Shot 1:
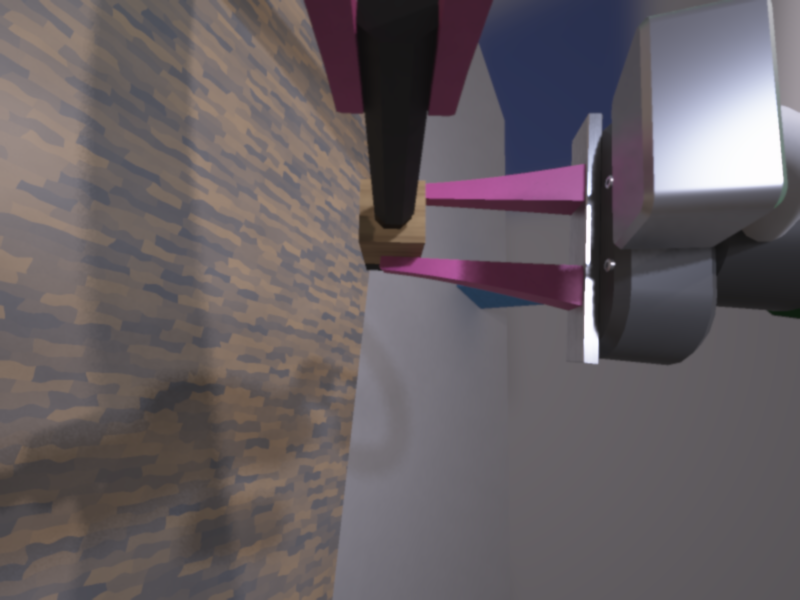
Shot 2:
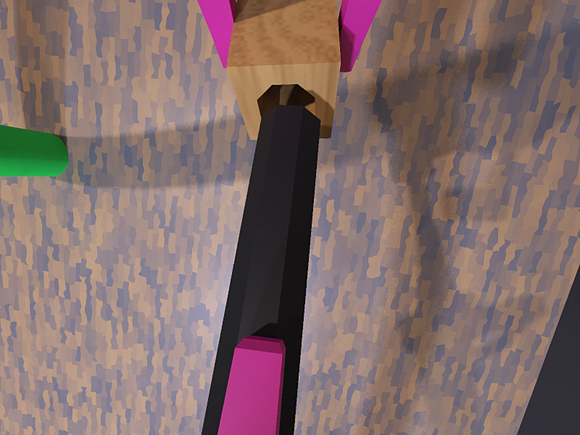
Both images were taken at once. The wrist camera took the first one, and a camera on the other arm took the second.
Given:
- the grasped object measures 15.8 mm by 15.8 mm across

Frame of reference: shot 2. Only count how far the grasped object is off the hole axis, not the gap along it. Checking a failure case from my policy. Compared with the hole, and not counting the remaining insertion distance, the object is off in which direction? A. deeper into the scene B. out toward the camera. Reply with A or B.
B

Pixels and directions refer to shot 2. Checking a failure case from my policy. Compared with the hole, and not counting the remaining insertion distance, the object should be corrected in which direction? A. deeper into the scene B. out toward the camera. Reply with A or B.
A

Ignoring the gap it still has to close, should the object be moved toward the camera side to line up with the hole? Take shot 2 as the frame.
No

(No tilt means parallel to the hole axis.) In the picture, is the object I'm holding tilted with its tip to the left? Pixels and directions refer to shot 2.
No

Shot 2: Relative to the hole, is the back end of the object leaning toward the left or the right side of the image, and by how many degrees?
Toward the left side, 5 degrees

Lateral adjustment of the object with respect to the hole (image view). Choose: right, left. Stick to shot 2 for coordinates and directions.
Left

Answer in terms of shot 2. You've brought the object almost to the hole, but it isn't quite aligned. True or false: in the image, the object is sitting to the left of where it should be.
False
